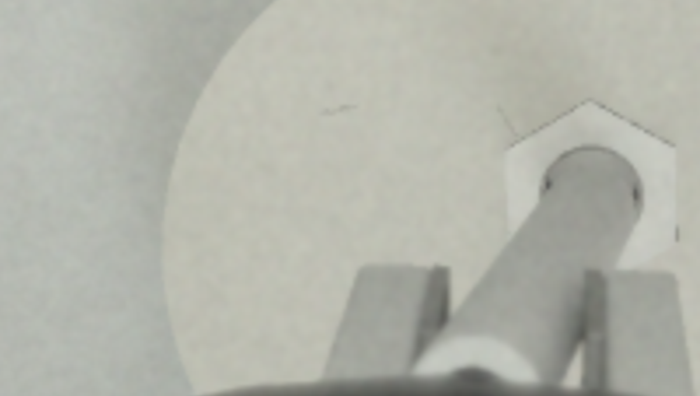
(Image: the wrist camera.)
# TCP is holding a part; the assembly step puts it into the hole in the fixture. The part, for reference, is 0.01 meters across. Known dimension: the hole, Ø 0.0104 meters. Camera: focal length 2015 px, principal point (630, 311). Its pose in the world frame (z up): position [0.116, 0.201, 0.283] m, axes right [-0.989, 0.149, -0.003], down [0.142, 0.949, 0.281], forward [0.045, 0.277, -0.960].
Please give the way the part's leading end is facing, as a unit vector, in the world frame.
[-0.08, 0.07, -0.99]

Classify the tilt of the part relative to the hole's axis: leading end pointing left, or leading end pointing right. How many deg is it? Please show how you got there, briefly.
Leading end at (590, 211)
50 mm back along its center line: (525, 319)
If it were straight, that would be at (576, 351)
The difference has a component of 51.4 px left
At about 12.0 px/mm, that's 51.4 / 12.0 = 4.3 mm
Its tail end leans asin(4.3 / 50) = 5° that way, so its leading end points right
So: 5° right

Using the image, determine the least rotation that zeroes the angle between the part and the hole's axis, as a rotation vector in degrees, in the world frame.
[-4, -4, 0]

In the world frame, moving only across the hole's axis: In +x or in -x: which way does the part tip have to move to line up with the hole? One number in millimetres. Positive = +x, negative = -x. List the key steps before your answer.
Move right ≈ 0.0 mm, along [-0.99, 0.15, 0.00]
Move down in the image ≈ 0.0 mm, along [0.15, 0.99, 0.00]
x: 0.0 × -0.99 + 0.0 × 0.15 = 0.0 mm
So: 0.0

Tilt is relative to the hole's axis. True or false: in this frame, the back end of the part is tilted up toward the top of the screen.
True

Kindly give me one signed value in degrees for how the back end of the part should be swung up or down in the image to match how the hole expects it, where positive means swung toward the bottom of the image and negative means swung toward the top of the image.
+3°

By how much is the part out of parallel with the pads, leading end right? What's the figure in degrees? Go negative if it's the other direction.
7

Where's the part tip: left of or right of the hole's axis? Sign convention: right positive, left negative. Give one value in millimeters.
0.0

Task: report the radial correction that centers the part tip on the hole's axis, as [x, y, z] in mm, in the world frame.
[0.0, 0.0, 0.0]

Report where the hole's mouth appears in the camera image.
(591, 197)

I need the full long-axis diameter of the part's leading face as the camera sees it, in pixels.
93

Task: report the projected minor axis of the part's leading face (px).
90

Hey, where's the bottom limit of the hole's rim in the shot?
(591, 243)

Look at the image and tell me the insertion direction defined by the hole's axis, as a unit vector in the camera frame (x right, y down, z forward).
[0.00, -0.28, 0.96]

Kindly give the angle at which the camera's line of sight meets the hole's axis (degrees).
13

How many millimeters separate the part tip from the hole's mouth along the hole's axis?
Hard to tell when looking along the axis: about 0 to 10 mm. A side view would settle it.

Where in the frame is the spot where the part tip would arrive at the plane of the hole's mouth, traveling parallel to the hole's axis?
(591, 197)
